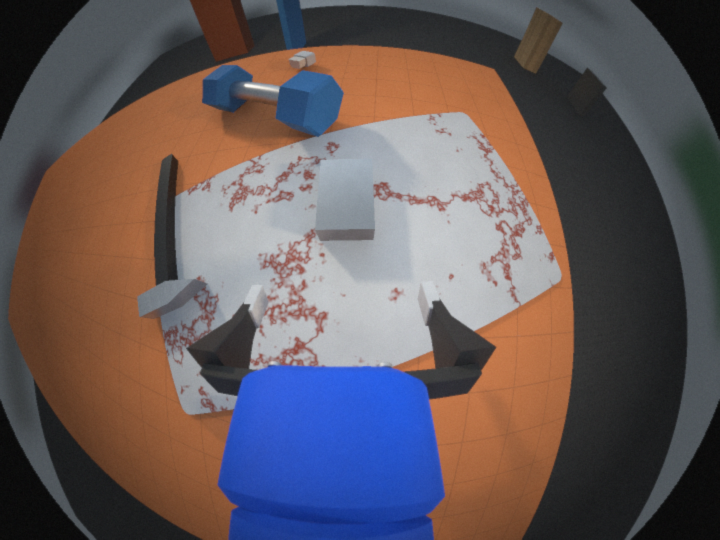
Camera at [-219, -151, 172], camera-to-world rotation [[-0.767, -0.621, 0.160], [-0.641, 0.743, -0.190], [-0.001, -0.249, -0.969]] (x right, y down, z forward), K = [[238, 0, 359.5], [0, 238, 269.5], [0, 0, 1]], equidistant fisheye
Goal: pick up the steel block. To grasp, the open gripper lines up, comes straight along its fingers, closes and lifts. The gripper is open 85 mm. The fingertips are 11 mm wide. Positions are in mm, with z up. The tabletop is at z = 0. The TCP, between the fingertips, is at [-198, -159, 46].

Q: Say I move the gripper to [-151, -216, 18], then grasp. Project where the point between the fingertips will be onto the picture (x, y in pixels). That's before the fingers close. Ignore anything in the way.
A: [347, 199]

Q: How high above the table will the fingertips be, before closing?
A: 18 mm

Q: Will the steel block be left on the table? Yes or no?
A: No

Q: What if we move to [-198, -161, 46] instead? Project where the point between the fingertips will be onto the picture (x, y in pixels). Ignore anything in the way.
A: [343, 290]

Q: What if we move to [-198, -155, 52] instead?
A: [334, 297]

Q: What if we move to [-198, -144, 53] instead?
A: [319, 314]

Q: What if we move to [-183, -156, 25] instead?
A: [321, 286]

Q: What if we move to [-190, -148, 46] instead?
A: [316, 299]
